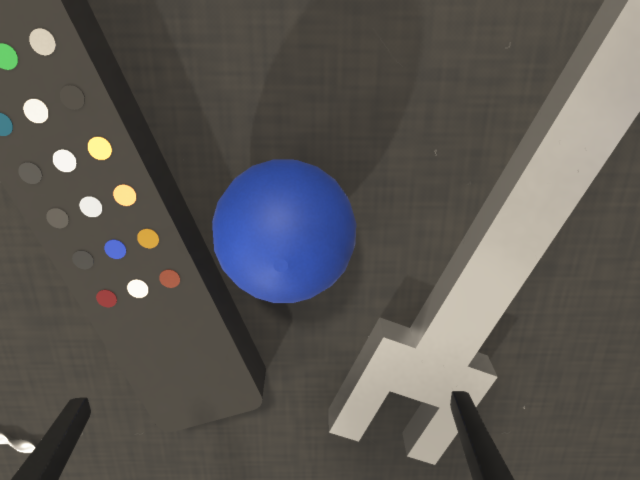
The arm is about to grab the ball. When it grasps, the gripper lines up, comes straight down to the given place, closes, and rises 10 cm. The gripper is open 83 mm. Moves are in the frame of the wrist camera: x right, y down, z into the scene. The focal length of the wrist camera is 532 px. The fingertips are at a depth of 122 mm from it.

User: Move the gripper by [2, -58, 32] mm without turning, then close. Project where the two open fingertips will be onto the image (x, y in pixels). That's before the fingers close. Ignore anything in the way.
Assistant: [144, 172] and [430, 167]

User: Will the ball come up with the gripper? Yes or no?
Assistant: No
